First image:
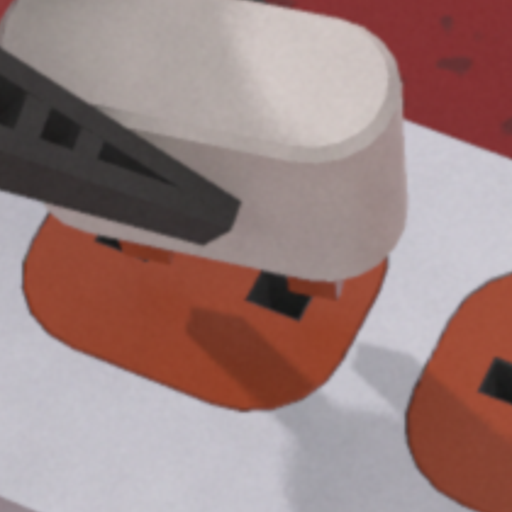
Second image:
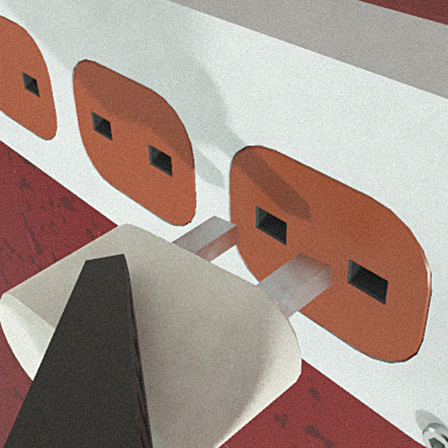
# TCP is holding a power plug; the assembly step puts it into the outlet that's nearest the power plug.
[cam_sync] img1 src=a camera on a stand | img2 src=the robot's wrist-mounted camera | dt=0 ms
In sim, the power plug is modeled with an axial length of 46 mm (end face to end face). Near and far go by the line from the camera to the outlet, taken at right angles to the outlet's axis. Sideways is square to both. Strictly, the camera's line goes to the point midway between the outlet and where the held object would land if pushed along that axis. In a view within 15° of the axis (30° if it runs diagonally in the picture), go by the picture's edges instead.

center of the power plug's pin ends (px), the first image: (235, 266)
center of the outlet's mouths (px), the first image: (205, 264)
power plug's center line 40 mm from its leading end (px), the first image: (200, 89)
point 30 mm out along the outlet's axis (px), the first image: (178, 138)
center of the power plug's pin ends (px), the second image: (270, 245)
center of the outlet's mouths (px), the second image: (316, 251)
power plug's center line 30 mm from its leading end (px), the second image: (147, 331)
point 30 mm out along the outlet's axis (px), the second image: (198, 338)
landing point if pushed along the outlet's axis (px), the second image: (292, 230)
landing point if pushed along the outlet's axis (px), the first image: (239, 289)
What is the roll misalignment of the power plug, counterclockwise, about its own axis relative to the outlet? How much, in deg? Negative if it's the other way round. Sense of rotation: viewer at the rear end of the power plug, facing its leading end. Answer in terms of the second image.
10
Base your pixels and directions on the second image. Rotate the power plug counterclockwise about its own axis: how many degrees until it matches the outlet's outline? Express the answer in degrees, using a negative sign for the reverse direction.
-10
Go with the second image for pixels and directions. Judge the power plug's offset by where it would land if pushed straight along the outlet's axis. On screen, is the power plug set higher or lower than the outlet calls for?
higher
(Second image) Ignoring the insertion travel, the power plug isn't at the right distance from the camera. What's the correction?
Bring it closer to the camera.
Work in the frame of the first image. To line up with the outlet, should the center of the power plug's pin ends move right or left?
left
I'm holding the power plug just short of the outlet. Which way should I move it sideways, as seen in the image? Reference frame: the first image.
Left.
